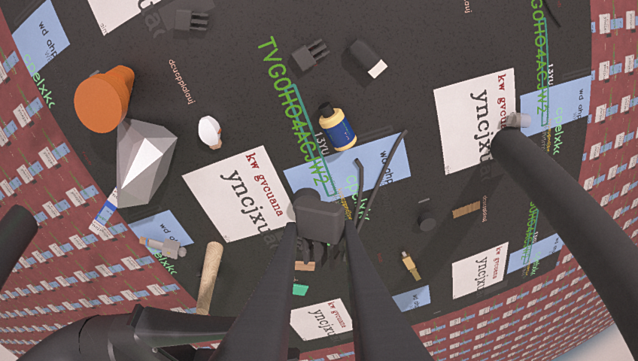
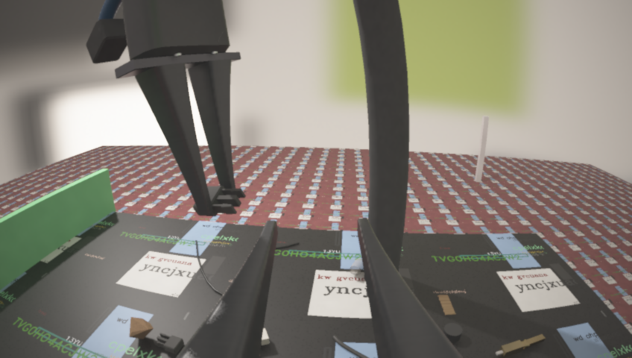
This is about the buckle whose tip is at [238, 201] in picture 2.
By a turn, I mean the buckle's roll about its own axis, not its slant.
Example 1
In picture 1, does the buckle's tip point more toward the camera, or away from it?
away
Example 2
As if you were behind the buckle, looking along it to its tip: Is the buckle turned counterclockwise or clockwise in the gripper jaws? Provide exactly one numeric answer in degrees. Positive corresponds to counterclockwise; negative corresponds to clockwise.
-24.3
